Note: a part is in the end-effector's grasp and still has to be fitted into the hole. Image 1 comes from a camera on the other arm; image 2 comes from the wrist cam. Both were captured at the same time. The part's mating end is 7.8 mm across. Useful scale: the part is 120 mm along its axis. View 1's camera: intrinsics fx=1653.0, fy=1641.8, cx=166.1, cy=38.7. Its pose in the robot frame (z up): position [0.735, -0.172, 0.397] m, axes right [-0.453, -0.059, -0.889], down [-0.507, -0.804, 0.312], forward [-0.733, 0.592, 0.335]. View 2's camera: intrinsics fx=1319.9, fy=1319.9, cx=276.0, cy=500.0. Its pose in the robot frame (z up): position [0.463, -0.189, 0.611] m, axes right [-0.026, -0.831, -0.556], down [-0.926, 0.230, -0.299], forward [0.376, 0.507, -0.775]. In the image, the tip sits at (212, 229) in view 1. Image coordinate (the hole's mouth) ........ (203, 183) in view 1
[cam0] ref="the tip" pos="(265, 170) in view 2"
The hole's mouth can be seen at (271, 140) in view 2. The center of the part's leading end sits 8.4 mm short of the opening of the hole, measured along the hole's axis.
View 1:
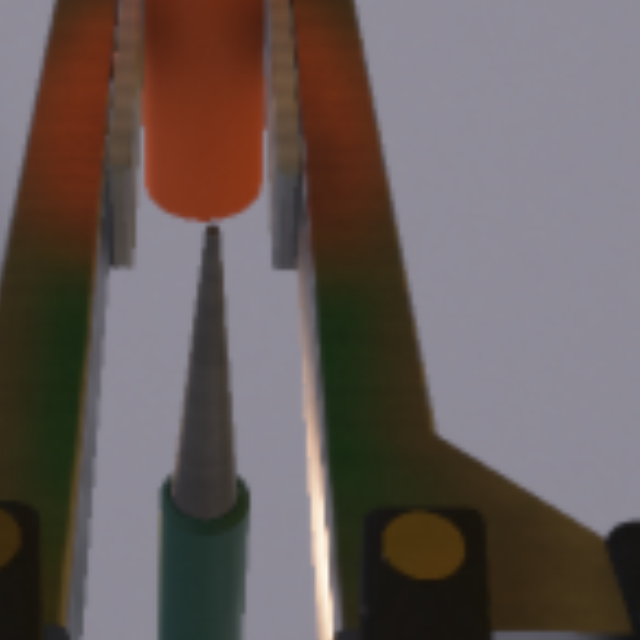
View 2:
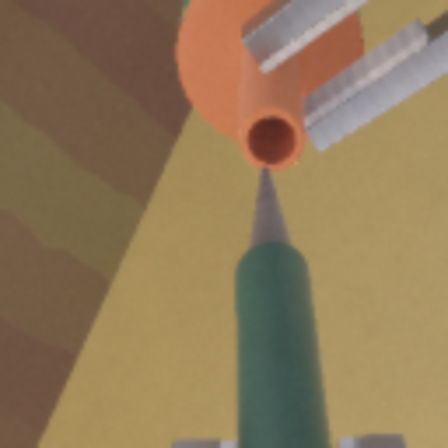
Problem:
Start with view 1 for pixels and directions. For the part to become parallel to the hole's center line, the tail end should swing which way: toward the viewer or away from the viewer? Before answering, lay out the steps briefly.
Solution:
Tip at (212, 229)
50 mm back along its center line: (203, 539)
If it were straight, that would be at (209, 526)
The difference has a component of 13.6 px toward the viewer
At about 6.97 px/mm, that's 13.6 / 6.97 = 2.0 mm
Its tail end leans asin(2.0 / 50) = 2° that way, so its tip points away from the viewer
Final answer: Away
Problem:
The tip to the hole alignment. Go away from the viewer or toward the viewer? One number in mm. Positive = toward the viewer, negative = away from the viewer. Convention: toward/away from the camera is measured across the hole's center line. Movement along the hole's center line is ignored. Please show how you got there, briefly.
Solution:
View 1: tip at (212, 229), hole at (203, 183)
View 2: tip at (265, 170), hole at (271, 140)
Let g be the gap along the axis, d the offset away from view 1's camera, and s the offset to the right in view 1
s ≈ 1.0 mm
In view 1 it looks 4.7 mm out along the axis: 0.74 g - 0.67 d = 4.7
In view 2 it looks 4.9 mm out along the axis: 0.36 g + 0.53 d + 0.77 s = 4.9
Solving: g = 8.3 mm, d = 2.2 mm
Final answer: 2.2
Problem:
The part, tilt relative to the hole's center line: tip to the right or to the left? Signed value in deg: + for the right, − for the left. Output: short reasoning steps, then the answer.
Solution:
Tip at (212, 229)
50 mm back along its center line: (203, 539)
If it were straight, that would be at (209, 526)
The difference has a component of 5.7 px to the left
At about 8.3 px/mm, that's 5.7 / 8.3 = 0.7 mm
Its tail end leans asin(0.7 / 50) = 1° that way, so its tip points to the right
Final answer: 1
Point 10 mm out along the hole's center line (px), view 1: (202, 255)
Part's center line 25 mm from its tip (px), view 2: (269, 228)
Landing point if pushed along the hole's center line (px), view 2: (265, 151)
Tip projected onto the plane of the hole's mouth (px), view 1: (213, 169)
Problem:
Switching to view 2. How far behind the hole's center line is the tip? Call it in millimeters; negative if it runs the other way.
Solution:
2.0
